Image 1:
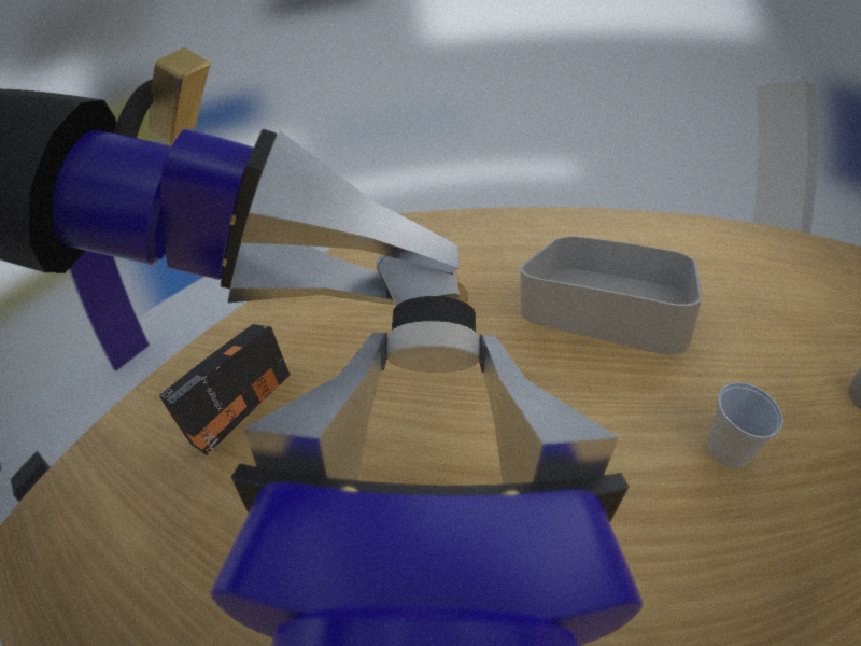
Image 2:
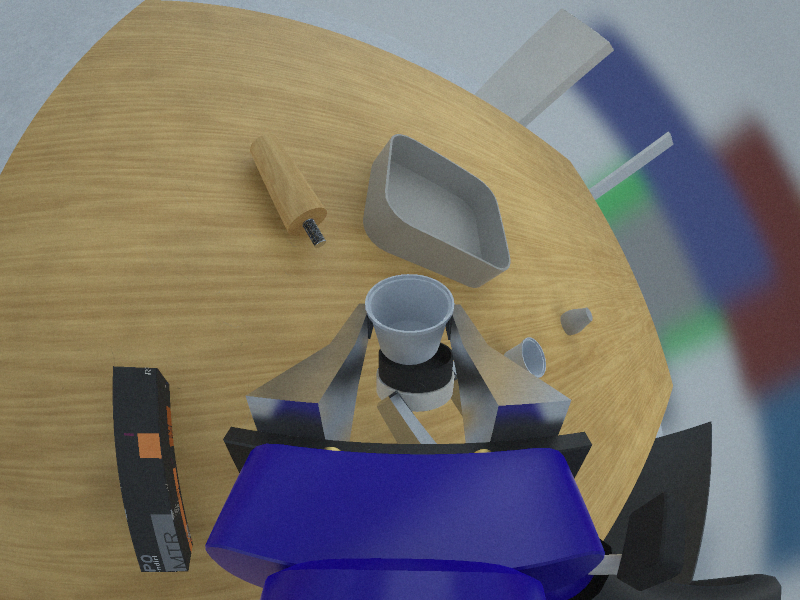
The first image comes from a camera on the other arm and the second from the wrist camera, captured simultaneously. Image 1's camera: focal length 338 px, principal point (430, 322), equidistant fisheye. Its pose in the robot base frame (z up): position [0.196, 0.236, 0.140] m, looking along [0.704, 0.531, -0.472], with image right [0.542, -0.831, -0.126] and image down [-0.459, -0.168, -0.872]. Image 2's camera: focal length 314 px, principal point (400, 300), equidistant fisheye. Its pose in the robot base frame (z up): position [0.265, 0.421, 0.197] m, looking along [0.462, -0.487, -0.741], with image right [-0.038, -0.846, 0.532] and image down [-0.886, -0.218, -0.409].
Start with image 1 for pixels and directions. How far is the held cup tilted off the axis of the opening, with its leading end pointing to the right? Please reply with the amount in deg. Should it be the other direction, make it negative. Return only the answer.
19

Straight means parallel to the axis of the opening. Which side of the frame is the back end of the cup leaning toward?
Left

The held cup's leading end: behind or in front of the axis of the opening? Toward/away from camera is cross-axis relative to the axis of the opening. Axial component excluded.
Behind

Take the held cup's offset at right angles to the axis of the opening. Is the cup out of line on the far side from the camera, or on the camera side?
On the far side from the camera, 3.3 mm.

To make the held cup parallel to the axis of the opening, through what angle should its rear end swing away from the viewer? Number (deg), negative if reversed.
14
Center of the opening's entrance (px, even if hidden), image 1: (434, 315)
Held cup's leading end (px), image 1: (430, 305)
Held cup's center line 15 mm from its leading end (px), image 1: (421, 279)
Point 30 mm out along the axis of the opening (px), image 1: (435, 264)
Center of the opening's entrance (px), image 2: (416, 352)
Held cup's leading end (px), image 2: (409, 341)
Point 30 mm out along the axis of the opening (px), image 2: (417, 300)
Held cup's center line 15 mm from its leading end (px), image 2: (409, 321)
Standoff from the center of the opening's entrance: 6.9 mm
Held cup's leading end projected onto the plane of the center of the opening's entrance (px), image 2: (408, 352)
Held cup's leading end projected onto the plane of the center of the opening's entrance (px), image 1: (429, 317)
